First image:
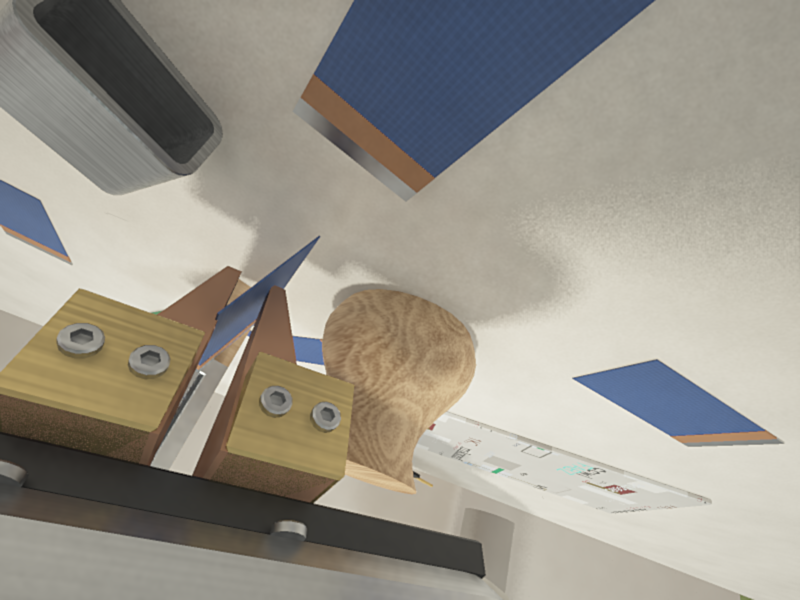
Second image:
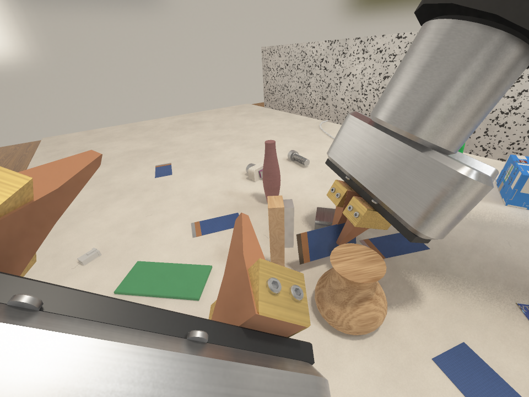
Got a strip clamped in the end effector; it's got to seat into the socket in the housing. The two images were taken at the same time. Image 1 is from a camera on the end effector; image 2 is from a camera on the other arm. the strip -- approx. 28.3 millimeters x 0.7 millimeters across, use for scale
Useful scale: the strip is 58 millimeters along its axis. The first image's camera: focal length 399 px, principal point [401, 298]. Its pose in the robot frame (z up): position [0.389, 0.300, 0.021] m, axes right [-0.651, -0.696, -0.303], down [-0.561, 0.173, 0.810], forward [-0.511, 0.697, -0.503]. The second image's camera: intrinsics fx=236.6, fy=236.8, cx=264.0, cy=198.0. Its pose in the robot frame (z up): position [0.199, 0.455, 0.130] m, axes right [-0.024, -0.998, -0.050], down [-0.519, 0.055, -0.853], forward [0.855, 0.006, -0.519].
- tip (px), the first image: [233, 340]
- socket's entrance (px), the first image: [175, 418]
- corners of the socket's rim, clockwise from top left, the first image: [200, 372], [204, 374], [146, 469], [141, 467]
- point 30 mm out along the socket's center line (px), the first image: [212, 422]
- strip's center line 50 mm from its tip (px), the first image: [265, 285]
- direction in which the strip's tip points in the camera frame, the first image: [-0.48, 0.33, 0.81]
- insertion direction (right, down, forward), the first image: [-0.70, 0.17, 0.70]
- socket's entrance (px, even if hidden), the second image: [292, 223]
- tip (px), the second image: [298, 249]
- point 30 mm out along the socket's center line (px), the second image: [329, 221]
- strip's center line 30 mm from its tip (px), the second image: [328, 241]
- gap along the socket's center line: 4.5 mm
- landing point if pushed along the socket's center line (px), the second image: [292, 250]
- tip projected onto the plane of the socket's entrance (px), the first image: [228, 342]

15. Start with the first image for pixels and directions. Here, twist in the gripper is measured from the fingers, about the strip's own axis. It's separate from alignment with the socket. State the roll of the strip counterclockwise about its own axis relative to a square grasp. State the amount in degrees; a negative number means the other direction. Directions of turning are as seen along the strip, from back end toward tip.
-26

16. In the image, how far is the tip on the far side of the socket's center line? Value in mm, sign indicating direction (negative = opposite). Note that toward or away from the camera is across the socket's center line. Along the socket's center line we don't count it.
16.0

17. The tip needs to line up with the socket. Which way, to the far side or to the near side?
near side

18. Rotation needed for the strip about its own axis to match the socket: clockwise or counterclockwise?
counterclockwise

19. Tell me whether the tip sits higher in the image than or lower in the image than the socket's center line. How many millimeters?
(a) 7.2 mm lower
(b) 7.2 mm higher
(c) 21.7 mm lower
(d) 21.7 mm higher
d

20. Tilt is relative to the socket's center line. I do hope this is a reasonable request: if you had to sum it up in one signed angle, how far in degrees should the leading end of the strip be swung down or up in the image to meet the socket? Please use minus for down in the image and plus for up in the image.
+9°

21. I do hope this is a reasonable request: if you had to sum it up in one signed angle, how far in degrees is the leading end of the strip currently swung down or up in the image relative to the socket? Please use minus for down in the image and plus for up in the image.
-9°

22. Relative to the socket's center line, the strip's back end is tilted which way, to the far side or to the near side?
near side

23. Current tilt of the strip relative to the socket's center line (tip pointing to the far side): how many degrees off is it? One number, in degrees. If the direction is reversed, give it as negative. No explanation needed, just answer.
14
